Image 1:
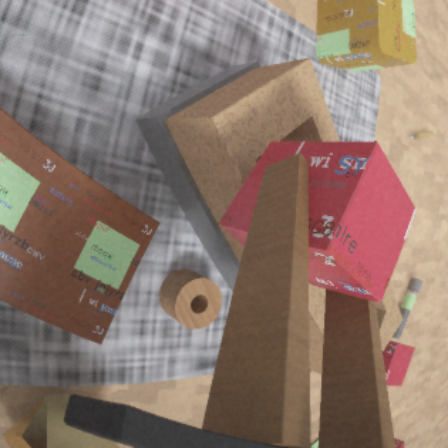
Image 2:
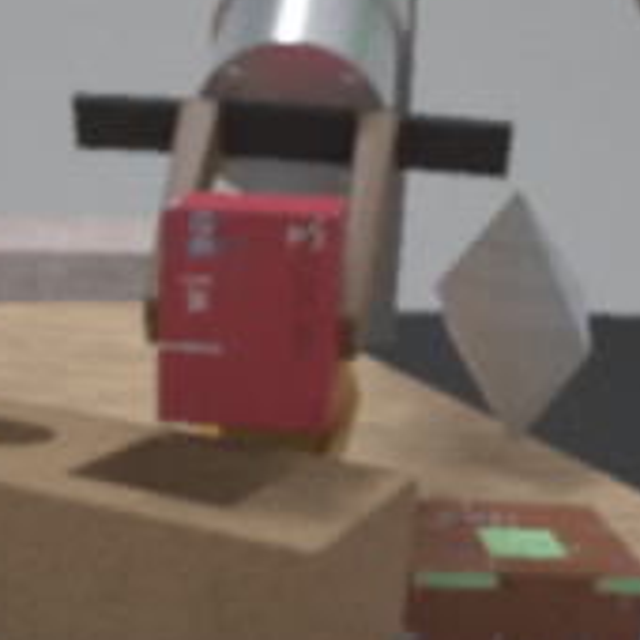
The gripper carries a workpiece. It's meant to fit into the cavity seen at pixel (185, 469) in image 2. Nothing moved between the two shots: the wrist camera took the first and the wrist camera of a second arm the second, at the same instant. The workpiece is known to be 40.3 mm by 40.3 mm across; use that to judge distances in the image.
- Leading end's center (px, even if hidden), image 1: [272, 210]
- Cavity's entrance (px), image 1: [301, 174]
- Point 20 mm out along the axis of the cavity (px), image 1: [334, 176]
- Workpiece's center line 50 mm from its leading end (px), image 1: [379, 226]
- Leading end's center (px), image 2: [250, 407]
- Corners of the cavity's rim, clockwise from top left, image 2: [60, 473], [150, 435], [303, 464], [226, 509]
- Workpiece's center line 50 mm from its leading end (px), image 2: [258, 205]
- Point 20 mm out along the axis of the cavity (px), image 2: [190, 384]
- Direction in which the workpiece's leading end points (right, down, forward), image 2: [-0.03, 0.97, 0.26]
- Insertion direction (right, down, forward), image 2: [-0.05, 0.97, 0.24]
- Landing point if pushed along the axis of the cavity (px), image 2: [248, 443]
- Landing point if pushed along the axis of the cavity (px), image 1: [258, 207]
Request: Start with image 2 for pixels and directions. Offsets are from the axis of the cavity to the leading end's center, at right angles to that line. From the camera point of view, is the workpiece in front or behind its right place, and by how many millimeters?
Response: Behind, 25.8 mm
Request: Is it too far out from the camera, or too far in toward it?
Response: Too far out from the camera, 25.8 mm.
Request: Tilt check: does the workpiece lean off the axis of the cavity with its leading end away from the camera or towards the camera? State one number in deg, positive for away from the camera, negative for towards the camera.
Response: 1
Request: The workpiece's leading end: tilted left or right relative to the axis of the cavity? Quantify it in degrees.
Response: Right, 1°
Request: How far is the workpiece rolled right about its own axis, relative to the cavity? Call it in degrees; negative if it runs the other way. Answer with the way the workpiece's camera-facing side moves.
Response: 19
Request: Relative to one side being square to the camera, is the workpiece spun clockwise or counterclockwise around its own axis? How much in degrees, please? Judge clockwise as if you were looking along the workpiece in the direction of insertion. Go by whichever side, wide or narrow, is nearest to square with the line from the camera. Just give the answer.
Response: Clockwise, 6°
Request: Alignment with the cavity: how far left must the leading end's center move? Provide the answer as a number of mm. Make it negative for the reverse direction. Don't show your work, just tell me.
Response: 14.6
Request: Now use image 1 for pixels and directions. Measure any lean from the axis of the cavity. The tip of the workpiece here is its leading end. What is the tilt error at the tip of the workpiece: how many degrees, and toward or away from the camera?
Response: 2° toward the camera
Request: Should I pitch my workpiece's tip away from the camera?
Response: Yes.
